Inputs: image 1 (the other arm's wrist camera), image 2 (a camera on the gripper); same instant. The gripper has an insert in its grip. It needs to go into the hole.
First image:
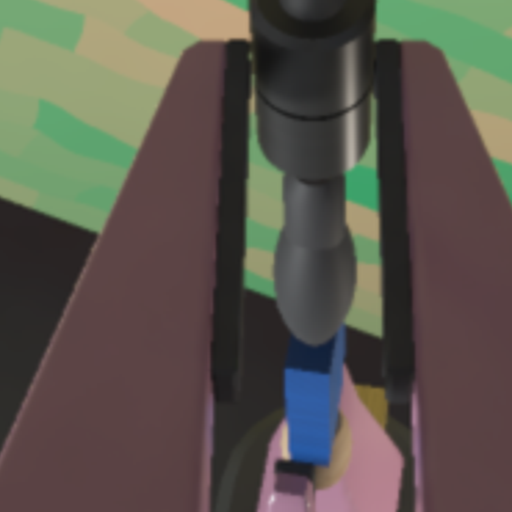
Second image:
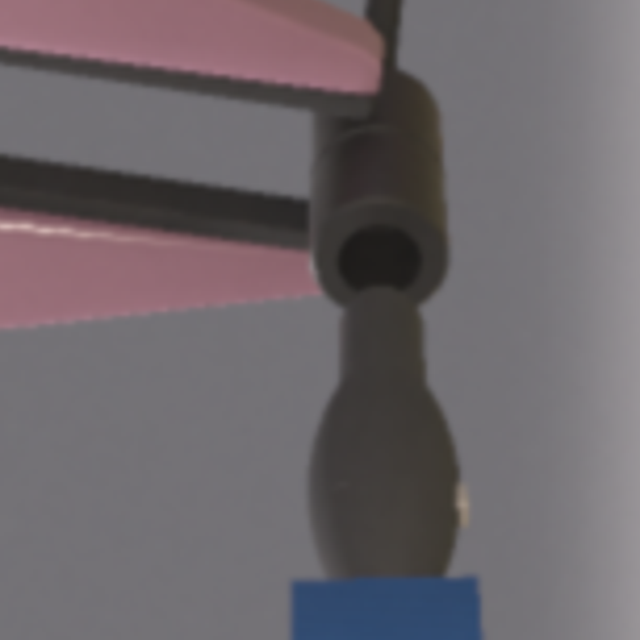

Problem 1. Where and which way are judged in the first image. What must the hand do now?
It's lined up and straight, so push it straight in.

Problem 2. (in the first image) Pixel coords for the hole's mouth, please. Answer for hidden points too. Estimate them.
x=313, y=133

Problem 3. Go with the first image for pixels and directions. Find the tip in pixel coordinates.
x=314, y=168

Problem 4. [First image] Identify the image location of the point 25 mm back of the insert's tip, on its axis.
x=315, y=274

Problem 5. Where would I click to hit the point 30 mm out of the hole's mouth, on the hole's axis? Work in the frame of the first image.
x=315, y=265

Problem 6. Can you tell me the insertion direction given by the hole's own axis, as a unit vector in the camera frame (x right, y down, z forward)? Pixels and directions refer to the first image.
[-0.01, -0.62, -0.79]

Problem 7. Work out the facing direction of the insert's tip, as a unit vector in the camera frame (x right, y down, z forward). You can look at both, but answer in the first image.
[-0.01, -0.62, -0.79]

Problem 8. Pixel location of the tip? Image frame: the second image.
x=381, y=309

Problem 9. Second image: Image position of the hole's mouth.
x=379, y=261

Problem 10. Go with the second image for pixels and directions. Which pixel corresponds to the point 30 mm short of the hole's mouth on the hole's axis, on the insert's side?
x=384, y=473

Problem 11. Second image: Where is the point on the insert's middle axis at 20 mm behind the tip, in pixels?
x=383, y=452

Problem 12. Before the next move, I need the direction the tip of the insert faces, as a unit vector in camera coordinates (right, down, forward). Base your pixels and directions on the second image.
[-0.01, -0.75, 0.66]

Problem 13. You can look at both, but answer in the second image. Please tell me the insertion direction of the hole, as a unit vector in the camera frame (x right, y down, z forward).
[-0.02, -0.75, 0.66]

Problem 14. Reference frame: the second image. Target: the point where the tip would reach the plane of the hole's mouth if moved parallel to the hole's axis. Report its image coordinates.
x=380, y=261

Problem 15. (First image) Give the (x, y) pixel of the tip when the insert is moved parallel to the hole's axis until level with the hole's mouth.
x=313, y=133
